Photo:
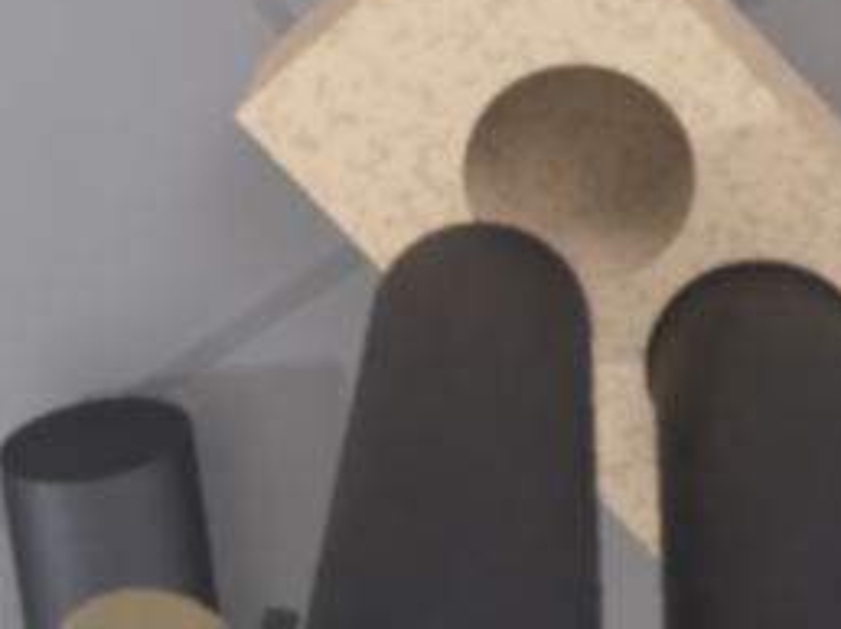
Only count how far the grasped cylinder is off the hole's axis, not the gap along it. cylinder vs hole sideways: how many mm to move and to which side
7.3 mm, right
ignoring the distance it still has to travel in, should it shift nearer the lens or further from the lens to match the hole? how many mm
nearer the lens, 11.5 mm
